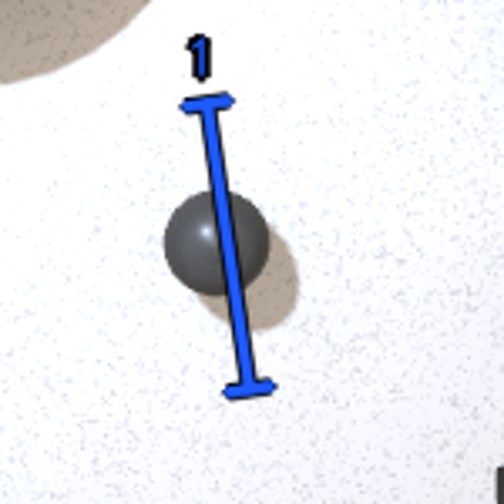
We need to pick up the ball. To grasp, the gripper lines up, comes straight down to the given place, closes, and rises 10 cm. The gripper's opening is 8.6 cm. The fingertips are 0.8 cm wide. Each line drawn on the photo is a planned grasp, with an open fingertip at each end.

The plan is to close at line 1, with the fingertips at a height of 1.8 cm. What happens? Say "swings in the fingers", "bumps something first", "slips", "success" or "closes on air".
success
